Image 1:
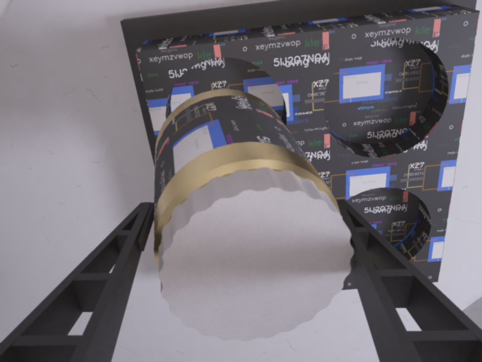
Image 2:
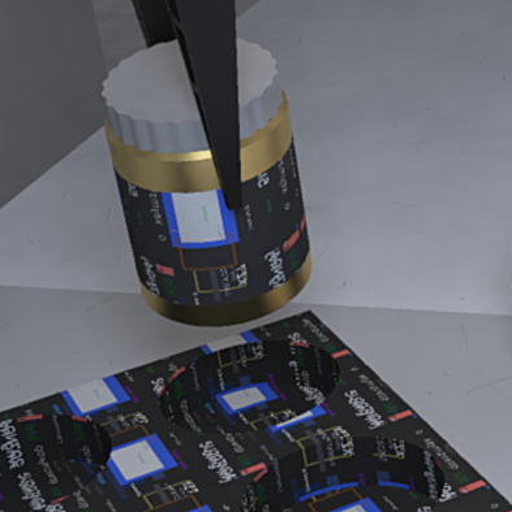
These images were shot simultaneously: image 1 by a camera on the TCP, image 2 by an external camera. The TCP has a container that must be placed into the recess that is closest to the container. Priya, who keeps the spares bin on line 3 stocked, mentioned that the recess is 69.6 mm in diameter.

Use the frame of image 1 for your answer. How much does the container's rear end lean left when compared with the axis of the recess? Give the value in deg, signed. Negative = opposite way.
-10

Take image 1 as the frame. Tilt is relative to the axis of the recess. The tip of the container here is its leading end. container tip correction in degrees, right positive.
10
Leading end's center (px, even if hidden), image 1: (222, 152)
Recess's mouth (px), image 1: (226, 119)
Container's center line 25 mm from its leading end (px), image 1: (230, 177)
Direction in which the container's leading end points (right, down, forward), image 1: [-0.17, -0.49, 0.86]
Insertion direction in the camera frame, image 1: [0.00, -0.48, 0.88]
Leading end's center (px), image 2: (227, 278)
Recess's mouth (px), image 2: (249, 384)
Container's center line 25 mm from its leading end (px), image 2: (217, 222)
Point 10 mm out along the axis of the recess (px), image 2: (244, 362)
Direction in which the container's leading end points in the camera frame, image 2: [0.07, 0.81, 0.58]
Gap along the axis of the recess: 46 mm
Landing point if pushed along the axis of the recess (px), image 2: (248, 384)
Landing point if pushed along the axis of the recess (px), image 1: (225, 119)
